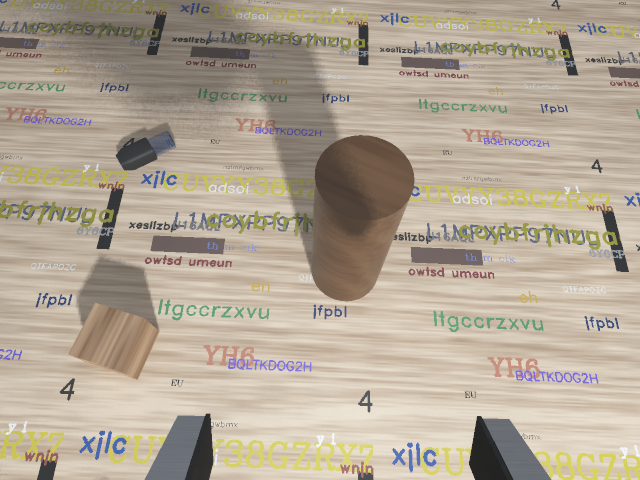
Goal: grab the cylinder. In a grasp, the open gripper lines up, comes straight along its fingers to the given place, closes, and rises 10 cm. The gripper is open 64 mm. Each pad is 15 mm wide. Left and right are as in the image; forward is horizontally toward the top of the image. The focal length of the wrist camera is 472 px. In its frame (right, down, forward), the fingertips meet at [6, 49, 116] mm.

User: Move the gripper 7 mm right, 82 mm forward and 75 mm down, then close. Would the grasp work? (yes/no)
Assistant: no
